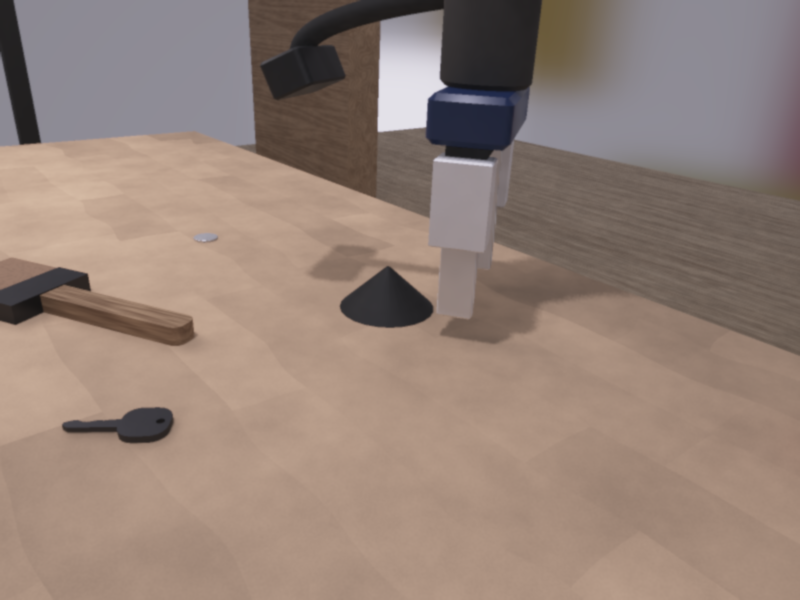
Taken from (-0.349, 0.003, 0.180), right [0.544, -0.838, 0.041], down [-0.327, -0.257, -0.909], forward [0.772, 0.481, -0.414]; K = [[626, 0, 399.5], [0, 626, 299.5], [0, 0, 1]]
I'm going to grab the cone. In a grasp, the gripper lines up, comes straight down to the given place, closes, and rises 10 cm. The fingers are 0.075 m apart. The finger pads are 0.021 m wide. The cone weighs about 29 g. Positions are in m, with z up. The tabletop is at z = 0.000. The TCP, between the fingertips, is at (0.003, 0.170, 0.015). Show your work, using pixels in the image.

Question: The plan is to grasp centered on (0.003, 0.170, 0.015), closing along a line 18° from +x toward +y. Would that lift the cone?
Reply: Open fingertips: (456, 311) and (474, 269)
Their height above the table: 0.015 m
Way in: clear.
Between the pads: nothing. They close 0.024 m to the side of it.
Answer: No
